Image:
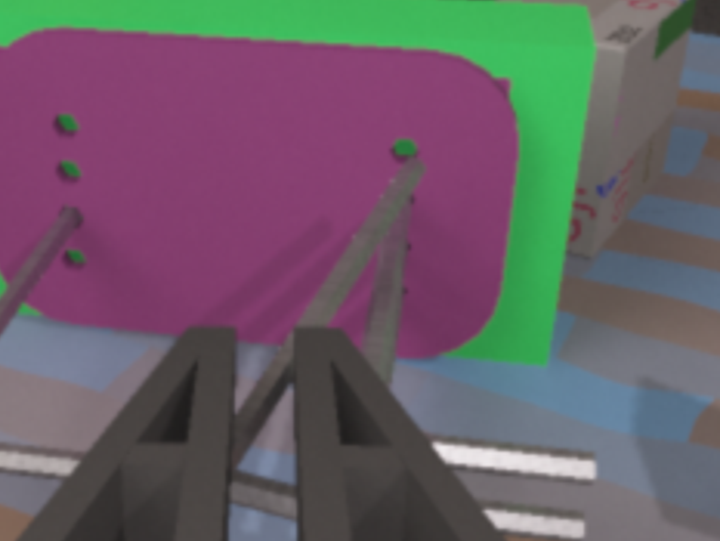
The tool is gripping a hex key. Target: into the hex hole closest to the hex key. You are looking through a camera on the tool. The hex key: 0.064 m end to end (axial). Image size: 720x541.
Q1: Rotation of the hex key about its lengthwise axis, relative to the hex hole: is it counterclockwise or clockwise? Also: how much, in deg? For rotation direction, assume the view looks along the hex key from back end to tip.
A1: Unclear from this view: somewhere between 9° clockwise and 24° counterclockwise. A closer look or another angle would help.

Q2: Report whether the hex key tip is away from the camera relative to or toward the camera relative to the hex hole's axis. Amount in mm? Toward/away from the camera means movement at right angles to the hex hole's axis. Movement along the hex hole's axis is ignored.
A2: toward, 2 mm

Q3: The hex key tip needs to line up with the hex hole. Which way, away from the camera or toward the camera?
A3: away

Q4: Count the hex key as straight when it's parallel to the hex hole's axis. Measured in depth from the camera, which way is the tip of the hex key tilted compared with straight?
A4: Toward the camera

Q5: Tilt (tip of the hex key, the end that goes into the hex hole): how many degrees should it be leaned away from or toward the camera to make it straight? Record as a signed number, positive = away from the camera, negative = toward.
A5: 8°

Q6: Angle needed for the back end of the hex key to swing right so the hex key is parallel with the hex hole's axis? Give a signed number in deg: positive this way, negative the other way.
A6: +13

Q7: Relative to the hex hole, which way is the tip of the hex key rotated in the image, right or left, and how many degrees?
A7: Right, 13 degrees

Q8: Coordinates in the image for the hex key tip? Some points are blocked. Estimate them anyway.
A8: (414, 166)

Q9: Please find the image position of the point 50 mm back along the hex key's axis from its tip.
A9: (264, 397)

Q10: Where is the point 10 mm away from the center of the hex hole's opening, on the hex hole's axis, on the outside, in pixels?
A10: (399, 180)

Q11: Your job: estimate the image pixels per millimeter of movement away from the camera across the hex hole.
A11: 7.0

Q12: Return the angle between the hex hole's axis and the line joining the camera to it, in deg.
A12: 22°

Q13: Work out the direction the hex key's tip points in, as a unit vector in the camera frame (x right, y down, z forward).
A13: [0.41, -0.54, 0.73]

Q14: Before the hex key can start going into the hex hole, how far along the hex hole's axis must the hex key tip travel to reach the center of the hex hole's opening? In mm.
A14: 9 mm

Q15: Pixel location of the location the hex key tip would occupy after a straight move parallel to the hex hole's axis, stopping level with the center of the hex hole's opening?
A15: (418, 142)

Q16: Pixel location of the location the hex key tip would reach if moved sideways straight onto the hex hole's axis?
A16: (400, 176)
